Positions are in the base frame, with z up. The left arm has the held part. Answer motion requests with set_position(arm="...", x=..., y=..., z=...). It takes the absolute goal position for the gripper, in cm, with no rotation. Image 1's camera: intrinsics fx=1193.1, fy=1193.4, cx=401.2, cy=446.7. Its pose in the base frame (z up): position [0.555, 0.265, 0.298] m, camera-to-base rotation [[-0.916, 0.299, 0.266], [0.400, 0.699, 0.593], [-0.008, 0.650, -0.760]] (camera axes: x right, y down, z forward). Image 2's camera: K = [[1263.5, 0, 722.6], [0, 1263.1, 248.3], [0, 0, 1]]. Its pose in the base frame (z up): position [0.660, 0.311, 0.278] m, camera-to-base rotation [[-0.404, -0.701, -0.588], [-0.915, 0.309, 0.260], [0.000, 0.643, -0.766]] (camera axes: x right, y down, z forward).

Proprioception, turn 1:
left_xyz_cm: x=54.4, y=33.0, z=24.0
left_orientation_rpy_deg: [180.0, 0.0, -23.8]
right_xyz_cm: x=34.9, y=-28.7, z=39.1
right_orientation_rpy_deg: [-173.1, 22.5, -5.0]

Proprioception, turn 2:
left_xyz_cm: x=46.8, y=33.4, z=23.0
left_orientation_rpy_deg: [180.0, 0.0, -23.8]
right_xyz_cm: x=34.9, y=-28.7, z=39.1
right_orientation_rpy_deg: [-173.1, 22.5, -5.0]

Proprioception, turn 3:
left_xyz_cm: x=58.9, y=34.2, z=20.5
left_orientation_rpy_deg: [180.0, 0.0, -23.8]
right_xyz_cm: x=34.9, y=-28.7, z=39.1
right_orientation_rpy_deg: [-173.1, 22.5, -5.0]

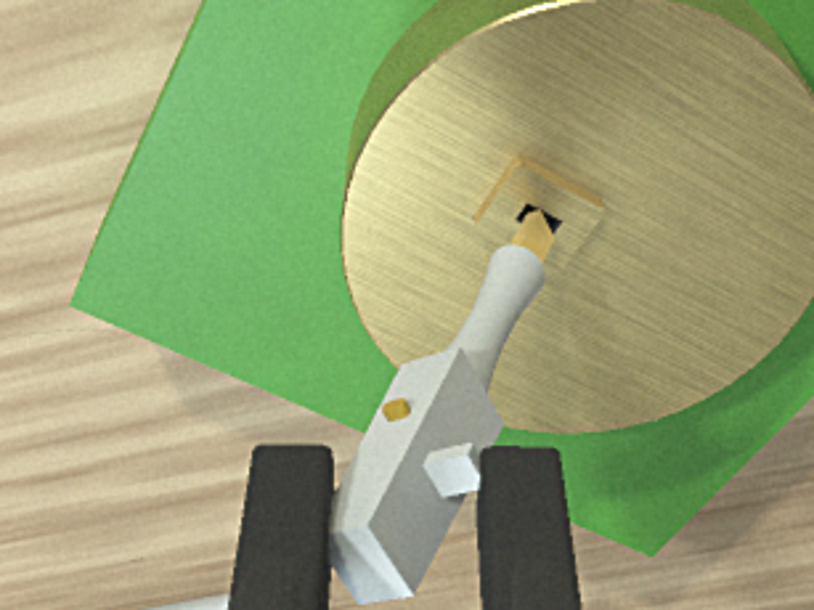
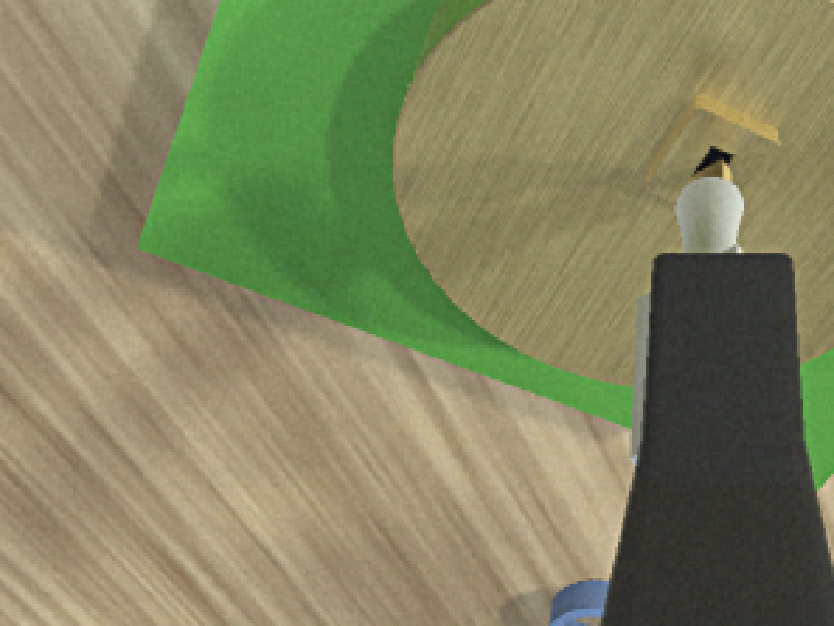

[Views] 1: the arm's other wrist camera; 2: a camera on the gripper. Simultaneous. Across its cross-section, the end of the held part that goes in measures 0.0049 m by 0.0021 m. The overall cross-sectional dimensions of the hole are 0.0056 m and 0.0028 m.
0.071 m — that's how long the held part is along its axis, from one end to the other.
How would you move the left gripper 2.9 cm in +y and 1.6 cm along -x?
set_position(arm="left", x=57.3, y=37.1, z=20.5)
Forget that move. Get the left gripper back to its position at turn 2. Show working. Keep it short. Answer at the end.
Now at x=58.9, y=34.2, z=20.5
Move by x=-12.1, y=-0.8, z=2.5
x: 58.9 - 12.1 = 46.8
y: 34.2 - 0.8 = 33.4
z: 20.5 + 2.5 = 23.0
So: set_position(arm="left", x=46.8, y=33.4, z=23.0)
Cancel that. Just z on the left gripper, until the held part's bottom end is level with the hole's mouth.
set_position(arm="left", x=58.9, y=34.2, z=20.4)
